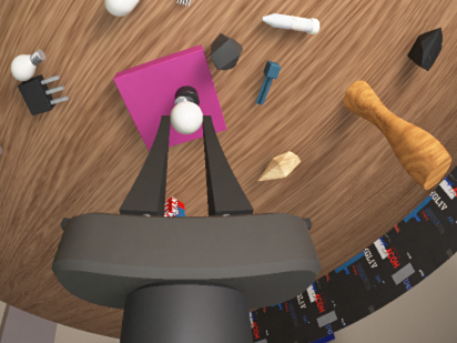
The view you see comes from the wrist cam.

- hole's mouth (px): (187, 102)
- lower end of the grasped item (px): (181, 102)
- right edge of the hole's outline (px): (194, 102)
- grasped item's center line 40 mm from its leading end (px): (189, 126)
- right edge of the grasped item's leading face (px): (187, 101)
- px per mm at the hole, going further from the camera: 1.0
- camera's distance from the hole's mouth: 23.7 cm
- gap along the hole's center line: 0.7 mm
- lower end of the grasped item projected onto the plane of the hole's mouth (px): (181, 101)
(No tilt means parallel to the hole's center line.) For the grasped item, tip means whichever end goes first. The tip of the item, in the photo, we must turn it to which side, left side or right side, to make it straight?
right
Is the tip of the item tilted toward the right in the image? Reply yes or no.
no
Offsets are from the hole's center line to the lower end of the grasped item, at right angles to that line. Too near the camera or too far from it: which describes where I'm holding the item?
Too near the camera.
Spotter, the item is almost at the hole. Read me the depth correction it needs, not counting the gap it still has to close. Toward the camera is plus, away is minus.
-1.8 mm
